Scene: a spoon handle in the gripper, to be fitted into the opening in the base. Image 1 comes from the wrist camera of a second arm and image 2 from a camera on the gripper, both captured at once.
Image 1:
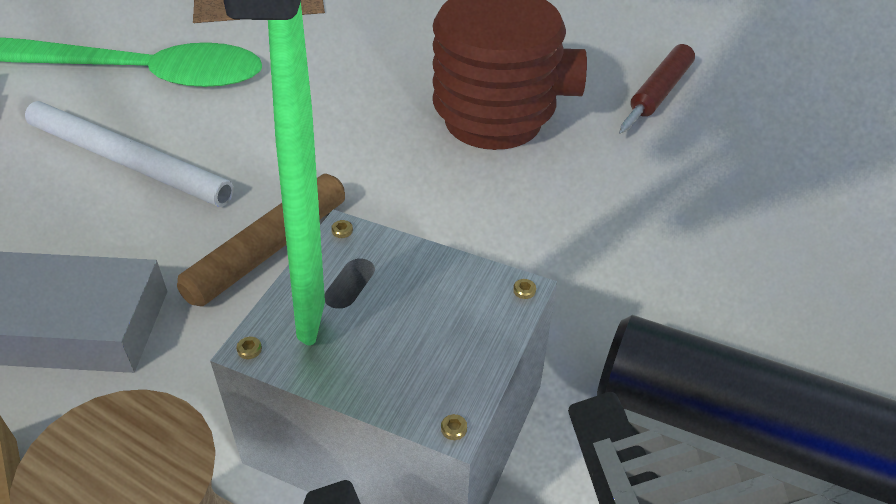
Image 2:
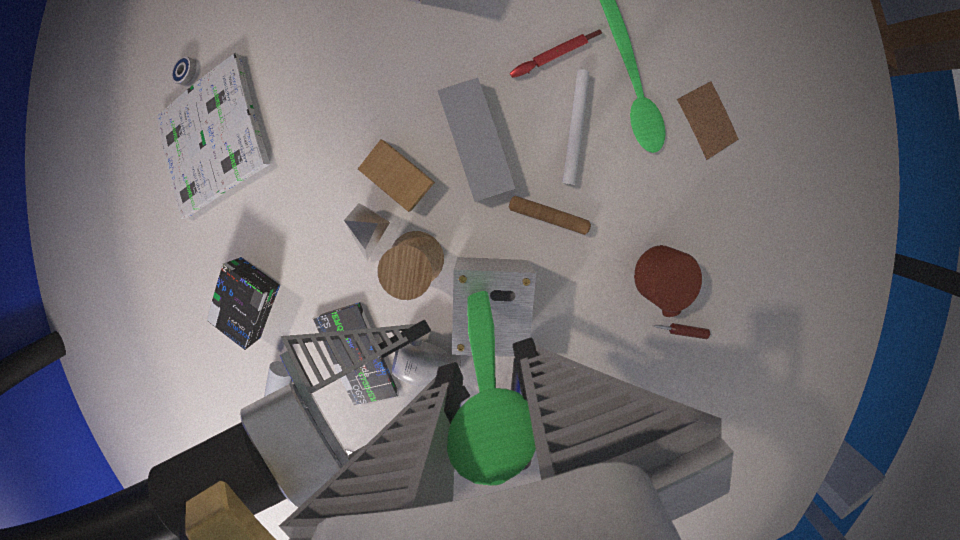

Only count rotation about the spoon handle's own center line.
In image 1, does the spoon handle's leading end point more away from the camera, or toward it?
Away

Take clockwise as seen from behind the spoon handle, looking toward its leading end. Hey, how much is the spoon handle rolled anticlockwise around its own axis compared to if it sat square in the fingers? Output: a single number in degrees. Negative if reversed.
-2

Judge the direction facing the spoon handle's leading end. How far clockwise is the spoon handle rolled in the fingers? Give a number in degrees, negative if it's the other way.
-2
